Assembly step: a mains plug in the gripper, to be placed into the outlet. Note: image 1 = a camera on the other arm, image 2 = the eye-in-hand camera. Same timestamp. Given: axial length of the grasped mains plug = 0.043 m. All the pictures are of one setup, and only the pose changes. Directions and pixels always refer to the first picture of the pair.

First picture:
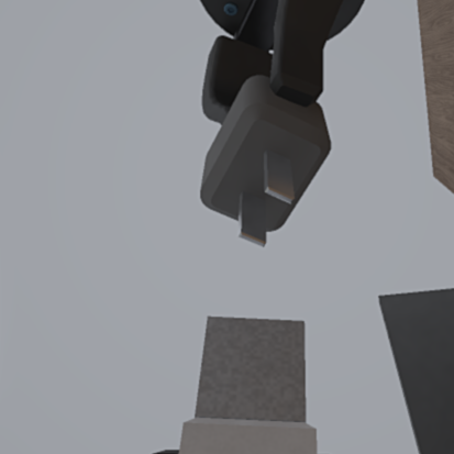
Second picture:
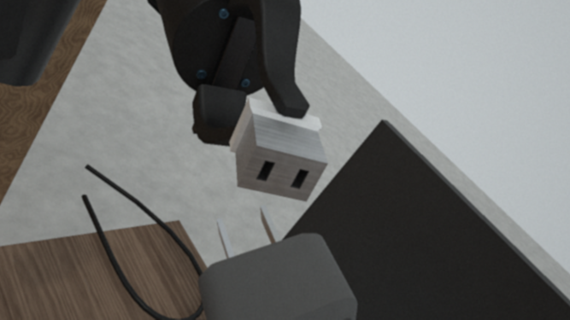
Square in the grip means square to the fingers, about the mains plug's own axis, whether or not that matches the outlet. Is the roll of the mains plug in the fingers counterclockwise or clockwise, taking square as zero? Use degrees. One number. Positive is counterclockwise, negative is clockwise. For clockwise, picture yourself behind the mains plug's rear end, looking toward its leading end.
3
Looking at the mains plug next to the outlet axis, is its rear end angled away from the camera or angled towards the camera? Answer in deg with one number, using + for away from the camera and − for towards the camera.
13
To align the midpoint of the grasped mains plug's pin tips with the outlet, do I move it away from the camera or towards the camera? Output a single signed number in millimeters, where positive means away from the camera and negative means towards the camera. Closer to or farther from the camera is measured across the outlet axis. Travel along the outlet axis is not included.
16
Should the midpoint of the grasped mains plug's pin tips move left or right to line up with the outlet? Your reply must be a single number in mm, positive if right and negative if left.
-1
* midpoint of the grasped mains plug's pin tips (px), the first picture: (265, 218)
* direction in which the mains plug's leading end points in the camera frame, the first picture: [0.03, 0.49, -0.87]

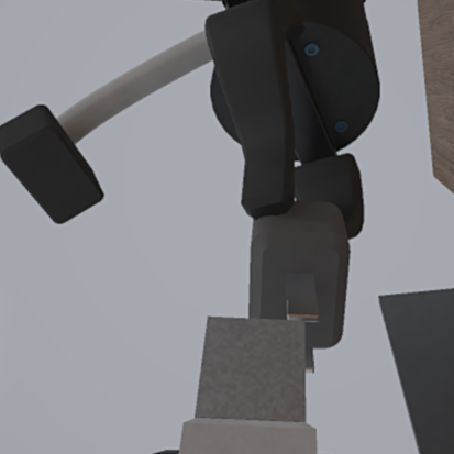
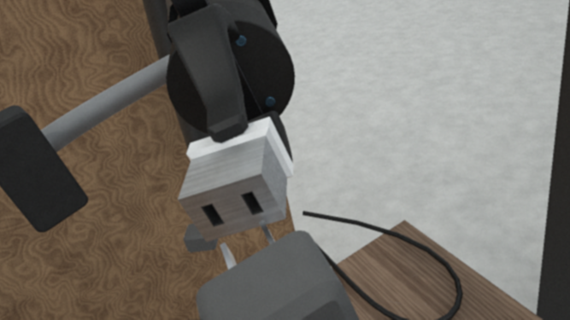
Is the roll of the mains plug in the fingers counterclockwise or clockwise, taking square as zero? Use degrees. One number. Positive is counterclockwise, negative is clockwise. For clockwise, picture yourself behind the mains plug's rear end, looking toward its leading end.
25
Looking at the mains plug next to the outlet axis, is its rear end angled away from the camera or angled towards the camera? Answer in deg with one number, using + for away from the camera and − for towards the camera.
22
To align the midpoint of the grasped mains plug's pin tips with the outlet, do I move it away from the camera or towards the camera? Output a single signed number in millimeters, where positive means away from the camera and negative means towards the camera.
-1
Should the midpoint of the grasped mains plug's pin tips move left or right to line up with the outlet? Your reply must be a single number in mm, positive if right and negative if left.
-10
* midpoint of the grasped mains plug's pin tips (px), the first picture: (301, 345)
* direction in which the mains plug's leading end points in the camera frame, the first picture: [-0.01, 0.34, -0.94]

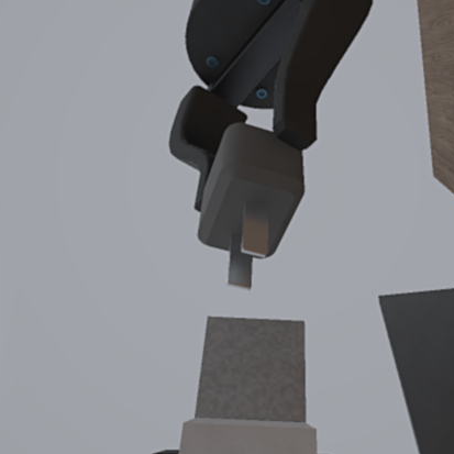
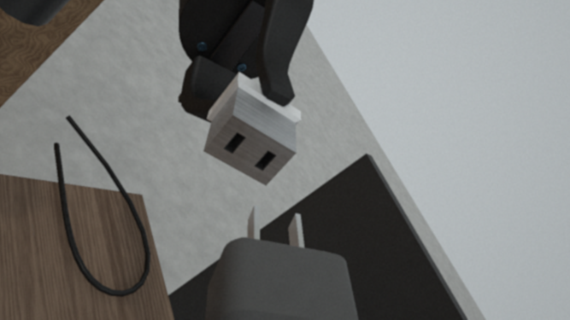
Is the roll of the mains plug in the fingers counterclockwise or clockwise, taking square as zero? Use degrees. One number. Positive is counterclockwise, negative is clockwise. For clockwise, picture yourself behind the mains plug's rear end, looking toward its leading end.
-18
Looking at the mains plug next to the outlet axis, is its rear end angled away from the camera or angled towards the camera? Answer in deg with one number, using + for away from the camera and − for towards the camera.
4
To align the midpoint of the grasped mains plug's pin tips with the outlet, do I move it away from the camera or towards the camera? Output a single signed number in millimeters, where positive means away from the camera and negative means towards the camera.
-9
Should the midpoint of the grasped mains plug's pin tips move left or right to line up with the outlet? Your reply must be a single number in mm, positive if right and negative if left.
3
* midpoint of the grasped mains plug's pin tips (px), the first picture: (246, 271)
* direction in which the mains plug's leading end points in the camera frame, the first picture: [0.00, 0.62, -0.78]

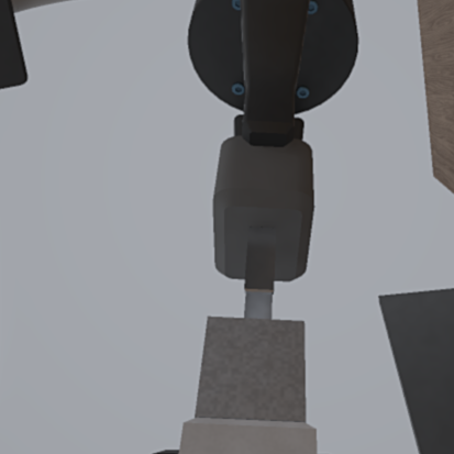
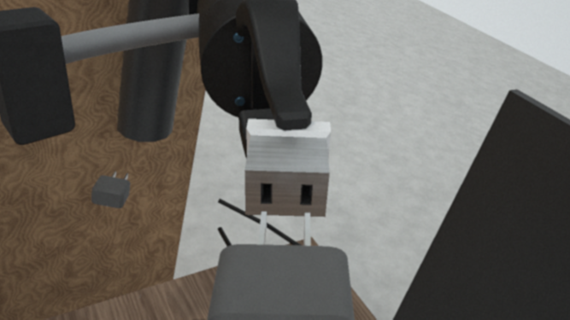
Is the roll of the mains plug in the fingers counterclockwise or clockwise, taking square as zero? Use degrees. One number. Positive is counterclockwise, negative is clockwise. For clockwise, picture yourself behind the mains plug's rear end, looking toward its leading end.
0
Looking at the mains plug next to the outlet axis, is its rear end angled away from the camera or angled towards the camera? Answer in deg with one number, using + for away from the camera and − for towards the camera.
0
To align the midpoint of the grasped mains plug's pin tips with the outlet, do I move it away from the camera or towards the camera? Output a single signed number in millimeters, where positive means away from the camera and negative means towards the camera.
0
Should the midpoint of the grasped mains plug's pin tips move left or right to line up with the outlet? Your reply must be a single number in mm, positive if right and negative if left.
0
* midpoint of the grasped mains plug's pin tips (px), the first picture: (258, 310)
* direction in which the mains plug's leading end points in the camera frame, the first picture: [-0.03, 0.67, -0.74]
